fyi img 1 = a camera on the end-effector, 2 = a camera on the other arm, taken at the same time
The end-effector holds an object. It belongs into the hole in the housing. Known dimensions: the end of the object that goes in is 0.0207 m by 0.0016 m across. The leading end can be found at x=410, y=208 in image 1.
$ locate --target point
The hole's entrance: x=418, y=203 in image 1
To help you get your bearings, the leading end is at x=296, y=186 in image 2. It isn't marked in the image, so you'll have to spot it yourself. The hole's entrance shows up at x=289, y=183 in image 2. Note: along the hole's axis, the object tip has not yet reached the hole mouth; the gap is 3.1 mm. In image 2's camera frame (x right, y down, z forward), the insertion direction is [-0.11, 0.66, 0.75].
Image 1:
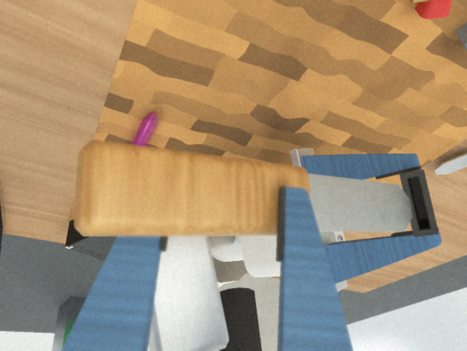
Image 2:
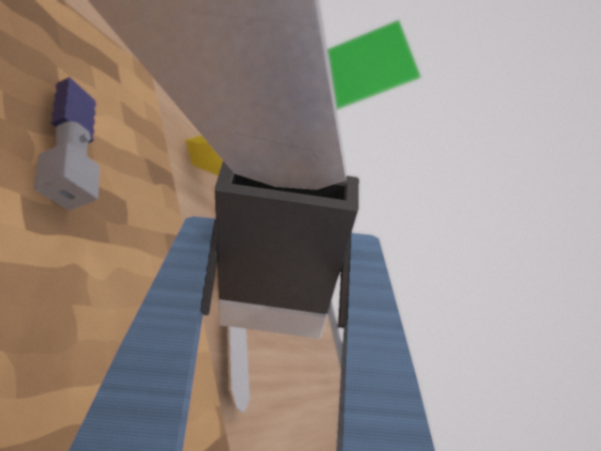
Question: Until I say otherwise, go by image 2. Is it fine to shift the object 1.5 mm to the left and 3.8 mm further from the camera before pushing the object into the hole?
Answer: No. Tilt the object's rear end 12 degrees to the right and 30 degrees further from the camera, pivoting on its leading end. Then make that move, and slide it straight in.

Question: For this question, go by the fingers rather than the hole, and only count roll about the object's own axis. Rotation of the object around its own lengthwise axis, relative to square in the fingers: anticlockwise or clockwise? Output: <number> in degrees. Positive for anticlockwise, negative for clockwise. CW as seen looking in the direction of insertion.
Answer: 13
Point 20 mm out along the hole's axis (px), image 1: x=418, y=207
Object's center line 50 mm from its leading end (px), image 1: x=332, y=203
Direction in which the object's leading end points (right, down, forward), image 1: [0.84, 0.09, 0.53]
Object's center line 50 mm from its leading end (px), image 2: x=214, y=25
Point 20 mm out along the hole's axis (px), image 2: x=299, y=101
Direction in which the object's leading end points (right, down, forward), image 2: [0.15, 0.23, 0.96]
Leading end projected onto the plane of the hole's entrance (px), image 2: x=294, y=197
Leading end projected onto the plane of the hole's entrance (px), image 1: x=410, y=208
